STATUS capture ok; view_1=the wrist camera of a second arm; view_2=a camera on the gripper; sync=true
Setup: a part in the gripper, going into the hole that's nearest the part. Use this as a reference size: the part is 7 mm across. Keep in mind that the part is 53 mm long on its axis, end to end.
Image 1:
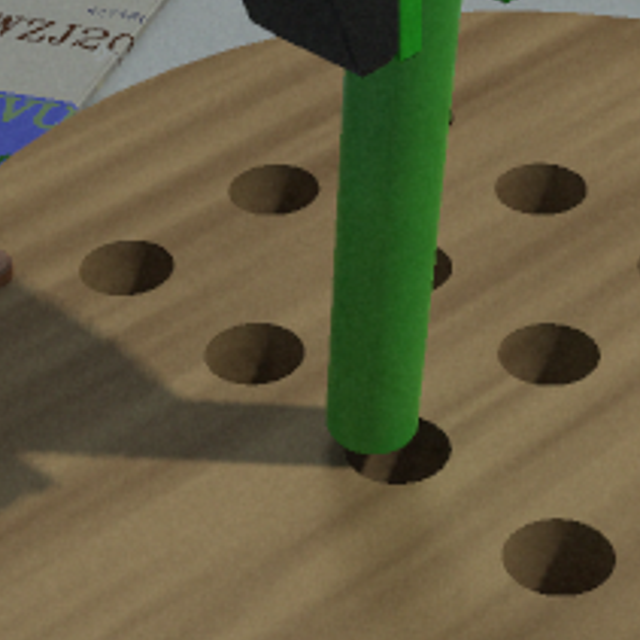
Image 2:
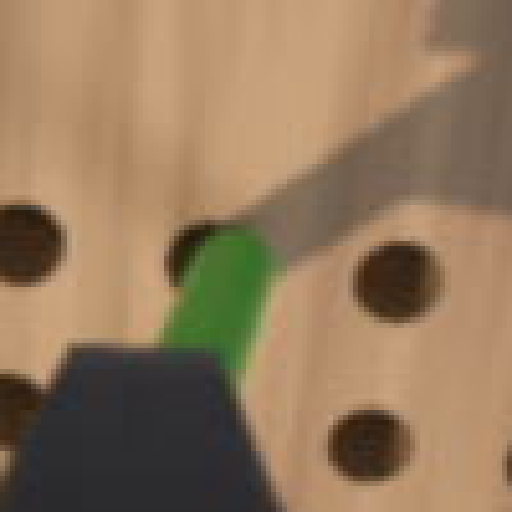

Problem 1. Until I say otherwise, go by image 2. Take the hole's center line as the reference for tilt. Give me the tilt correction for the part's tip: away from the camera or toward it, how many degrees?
Toward the camera, 5°
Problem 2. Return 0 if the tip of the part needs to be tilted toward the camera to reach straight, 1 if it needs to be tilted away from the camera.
0
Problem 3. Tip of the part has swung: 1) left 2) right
2
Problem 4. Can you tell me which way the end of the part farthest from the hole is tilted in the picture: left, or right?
Left
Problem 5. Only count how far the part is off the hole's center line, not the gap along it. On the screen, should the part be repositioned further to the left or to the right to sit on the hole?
It should be repositioned further to the left.
